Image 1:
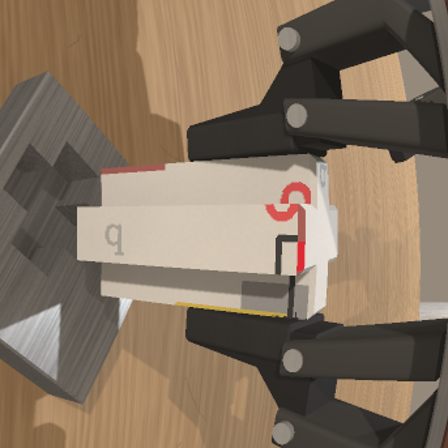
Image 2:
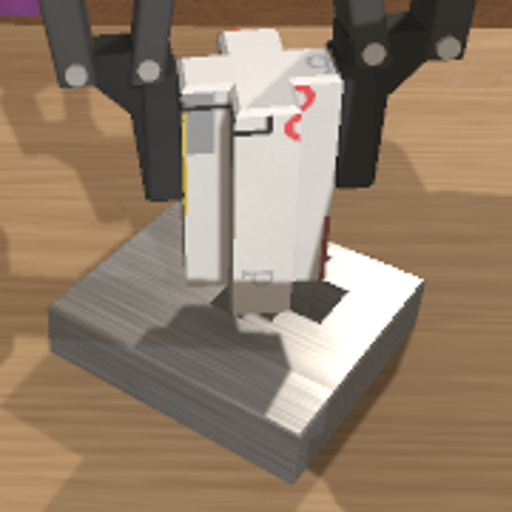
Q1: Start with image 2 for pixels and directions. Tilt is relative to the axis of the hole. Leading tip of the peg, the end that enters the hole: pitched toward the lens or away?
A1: Away
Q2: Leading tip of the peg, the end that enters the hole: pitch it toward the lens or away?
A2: Toward the lens
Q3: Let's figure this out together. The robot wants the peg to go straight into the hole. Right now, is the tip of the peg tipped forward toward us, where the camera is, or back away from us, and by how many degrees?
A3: Back away from us, 5 degrees.
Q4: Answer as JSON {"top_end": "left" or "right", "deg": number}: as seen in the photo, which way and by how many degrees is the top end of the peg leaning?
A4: {"top_end": "left", "deg": 3}
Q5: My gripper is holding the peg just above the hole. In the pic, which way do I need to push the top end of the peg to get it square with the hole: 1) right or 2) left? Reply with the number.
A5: 1
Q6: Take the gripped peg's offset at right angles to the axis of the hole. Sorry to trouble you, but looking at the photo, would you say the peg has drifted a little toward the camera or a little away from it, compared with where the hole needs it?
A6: toward
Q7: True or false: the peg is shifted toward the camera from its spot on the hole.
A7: True
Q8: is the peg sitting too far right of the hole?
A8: no
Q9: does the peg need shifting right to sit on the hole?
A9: yes
